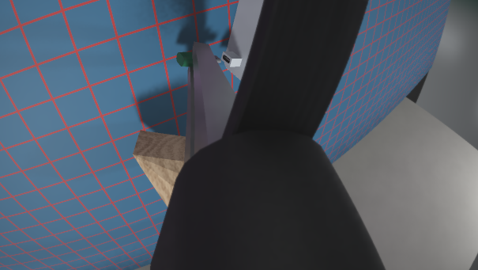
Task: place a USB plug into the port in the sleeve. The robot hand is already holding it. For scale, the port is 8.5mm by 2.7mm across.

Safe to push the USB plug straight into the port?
Yes. It's lined up and straight, so slide it straight in.

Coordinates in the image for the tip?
(218, 59)

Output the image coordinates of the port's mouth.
(226, 58)

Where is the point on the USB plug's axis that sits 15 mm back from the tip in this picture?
(199, 59)

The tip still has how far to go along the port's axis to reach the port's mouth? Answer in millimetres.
7 mm

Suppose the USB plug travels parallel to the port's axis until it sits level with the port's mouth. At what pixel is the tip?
(226, 59)
